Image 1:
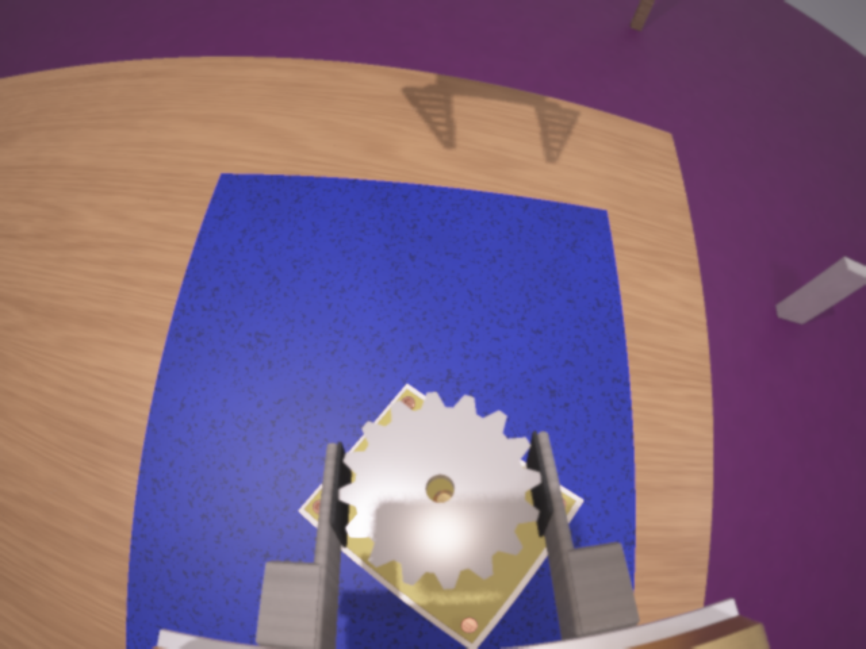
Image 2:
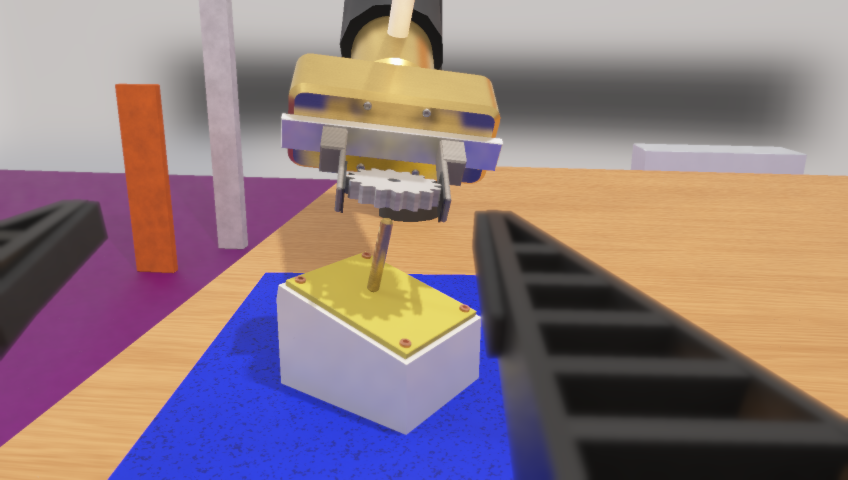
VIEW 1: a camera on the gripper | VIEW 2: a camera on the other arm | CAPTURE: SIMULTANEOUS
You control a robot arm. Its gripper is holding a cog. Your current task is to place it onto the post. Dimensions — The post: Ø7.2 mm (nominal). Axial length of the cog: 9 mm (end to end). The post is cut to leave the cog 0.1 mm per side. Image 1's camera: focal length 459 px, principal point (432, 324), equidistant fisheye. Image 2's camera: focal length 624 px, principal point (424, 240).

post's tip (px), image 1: (444, 500)
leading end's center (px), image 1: (440, 492)
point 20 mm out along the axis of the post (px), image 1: (438, 487)
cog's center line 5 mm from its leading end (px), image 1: (440, 490)
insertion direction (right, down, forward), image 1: [0.10, 0.53, 0.85]
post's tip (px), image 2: (387, 219)
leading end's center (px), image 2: (392, 197)
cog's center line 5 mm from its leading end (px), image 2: (393, 188)
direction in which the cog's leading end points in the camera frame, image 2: [-0.13, 0.94, 0.31]
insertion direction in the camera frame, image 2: [-0.21, 0.89, 0.40]
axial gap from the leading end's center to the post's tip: 0.0132 m
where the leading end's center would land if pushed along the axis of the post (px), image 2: (387, 219)
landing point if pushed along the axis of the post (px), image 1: (444, 500)
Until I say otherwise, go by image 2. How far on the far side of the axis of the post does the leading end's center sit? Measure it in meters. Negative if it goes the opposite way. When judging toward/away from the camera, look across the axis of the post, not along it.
-0.0001
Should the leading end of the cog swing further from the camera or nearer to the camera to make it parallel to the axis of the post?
further
